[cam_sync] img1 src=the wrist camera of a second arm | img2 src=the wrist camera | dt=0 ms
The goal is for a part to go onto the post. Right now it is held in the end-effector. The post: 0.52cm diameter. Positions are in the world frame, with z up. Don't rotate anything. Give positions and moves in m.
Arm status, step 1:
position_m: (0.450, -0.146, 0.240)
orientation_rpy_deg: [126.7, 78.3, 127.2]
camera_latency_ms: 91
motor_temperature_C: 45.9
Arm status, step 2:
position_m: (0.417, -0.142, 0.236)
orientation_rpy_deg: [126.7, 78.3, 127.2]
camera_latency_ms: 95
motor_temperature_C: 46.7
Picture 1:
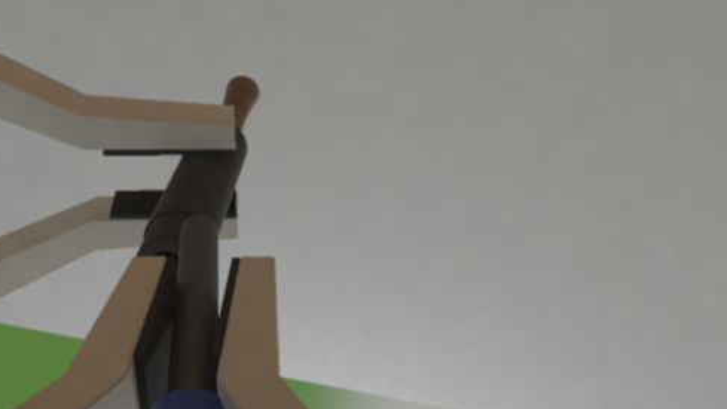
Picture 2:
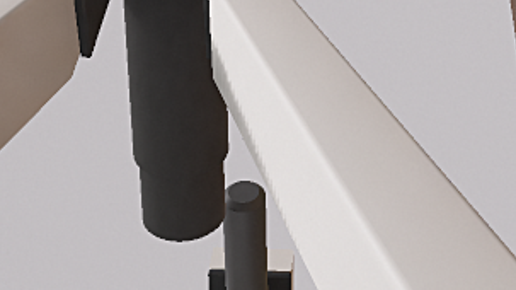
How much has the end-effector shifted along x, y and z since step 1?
(-0.033, 0.004, -0.004)

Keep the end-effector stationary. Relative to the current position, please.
(0.000, 0.000, 0.000)
